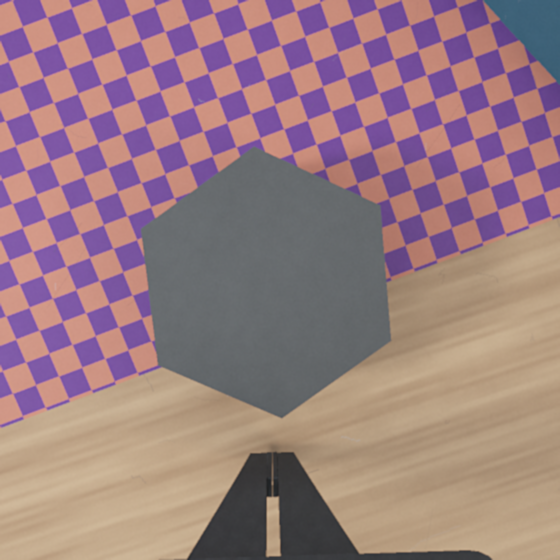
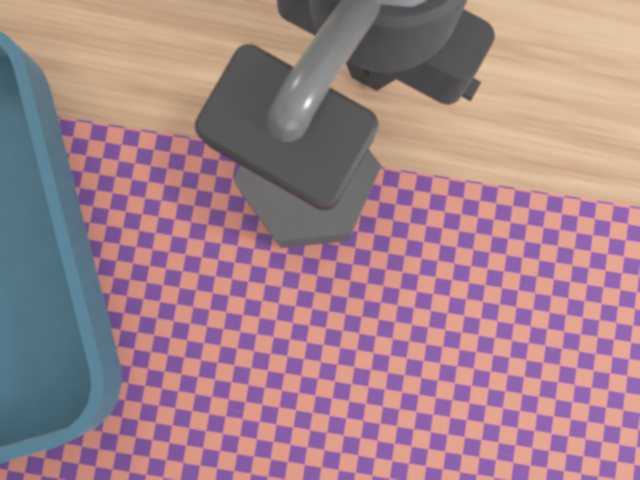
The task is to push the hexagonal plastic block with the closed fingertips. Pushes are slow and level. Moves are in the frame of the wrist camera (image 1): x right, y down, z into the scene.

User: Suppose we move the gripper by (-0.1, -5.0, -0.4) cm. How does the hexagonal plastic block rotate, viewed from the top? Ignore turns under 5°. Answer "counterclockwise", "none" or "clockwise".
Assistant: none

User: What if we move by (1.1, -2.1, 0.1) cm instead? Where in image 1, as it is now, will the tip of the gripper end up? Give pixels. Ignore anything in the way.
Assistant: (301, 404)
